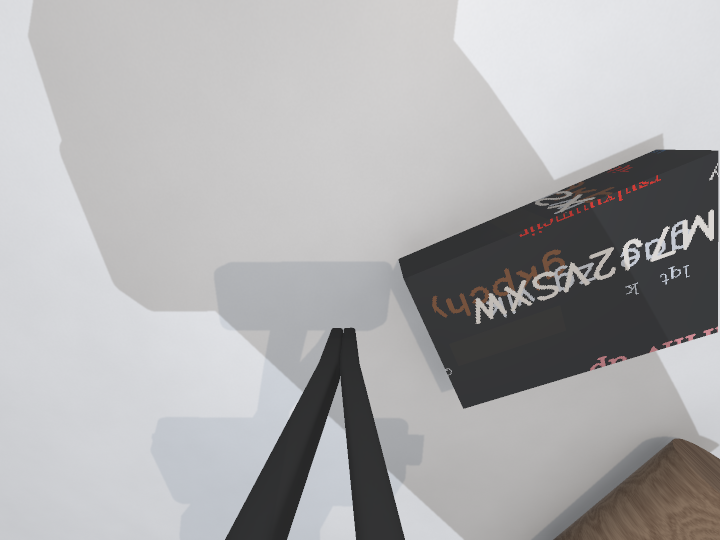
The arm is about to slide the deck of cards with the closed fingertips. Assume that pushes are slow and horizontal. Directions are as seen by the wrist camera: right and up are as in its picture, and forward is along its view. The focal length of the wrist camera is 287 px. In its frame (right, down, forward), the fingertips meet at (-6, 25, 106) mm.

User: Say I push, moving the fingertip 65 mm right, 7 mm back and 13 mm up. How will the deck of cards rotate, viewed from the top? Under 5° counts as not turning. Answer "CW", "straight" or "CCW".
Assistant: straight

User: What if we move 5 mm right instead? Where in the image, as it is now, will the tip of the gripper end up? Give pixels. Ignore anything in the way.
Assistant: (356, 338)

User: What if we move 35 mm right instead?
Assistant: (439, 338)

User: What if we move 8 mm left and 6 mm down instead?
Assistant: (323, 355)
